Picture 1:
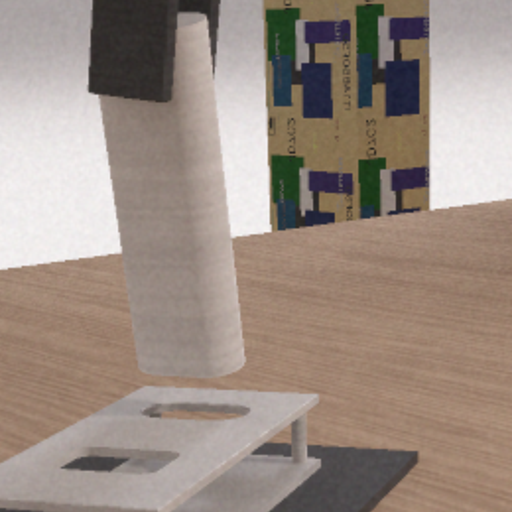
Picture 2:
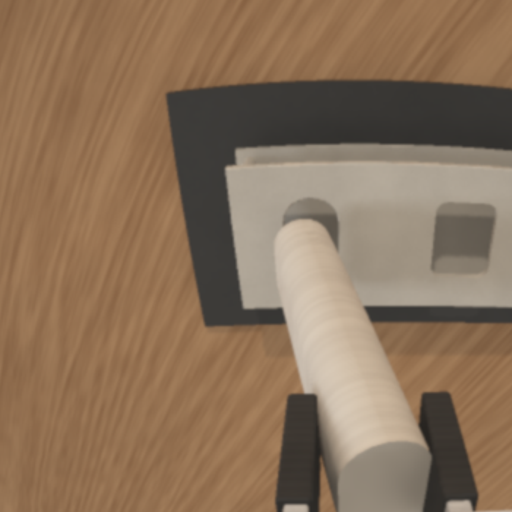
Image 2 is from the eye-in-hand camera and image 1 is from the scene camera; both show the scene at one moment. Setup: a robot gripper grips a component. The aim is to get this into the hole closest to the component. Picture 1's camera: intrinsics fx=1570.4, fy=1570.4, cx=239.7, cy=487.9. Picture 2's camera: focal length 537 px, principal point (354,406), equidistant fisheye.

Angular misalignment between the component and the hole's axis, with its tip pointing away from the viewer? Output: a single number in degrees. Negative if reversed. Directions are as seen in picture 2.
+2.2
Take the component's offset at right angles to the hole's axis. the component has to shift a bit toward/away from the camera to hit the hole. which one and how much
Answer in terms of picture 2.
toward, 1.9 mm
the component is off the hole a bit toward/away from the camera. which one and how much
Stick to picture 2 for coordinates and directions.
away, 1.9 mm
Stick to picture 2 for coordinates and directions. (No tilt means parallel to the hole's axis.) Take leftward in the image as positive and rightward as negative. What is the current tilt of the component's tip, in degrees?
12.0°
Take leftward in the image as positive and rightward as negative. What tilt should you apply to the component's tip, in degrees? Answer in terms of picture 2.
-12.0°
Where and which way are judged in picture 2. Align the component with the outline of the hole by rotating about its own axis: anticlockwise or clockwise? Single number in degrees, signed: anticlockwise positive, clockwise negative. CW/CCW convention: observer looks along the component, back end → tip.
0.0
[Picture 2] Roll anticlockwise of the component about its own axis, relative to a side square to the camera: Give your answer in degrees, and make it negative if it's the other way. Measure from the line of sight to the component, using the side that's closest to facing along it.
-13.8
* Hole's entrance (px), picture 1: (194,410)
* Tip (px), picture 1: (191,363)
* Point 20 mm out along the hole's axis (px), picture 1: (191,349)
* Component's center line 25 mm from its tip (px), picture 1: (181,289)
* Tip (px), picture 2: (303,262)
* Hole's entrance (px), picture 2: (311,240)
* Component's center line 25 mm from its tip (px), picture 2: (315,297)
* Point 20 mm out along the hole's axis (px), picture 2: (309,265)
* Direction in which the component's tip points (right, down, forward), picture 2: [-0.24, -0.67, 0.70]
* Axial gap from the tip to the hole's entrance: 15.0 mm
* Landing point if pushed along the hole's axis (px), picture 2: (305,244)
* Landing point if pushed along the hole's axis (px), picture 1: (193,408)
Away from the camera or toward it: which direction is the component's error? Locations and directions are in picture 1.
Away from the camera.
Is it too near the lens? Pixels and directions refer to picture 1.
No
